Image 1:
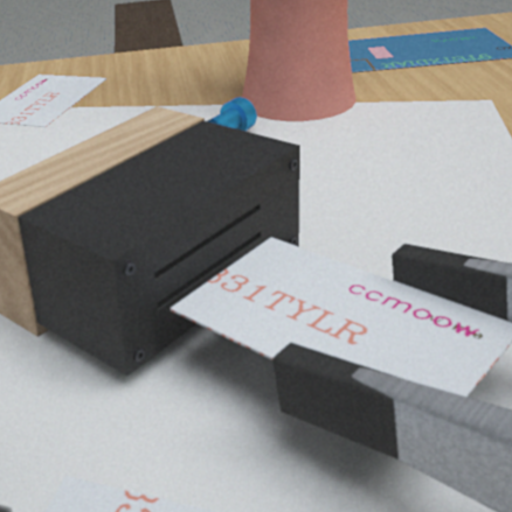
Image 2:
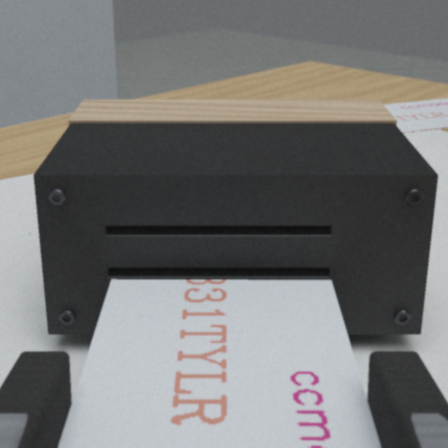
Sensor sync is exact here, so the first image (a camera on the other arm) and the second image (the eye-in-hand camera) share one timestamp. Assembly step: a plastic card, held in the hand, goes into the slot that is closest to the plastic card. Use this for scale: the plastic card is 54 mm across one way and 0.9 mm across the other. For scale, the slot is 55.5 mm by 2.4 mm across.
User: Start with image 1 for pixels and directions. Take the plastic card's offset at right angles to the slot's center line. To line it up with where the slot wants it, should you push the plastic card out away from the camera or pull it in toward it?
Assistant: Pull in
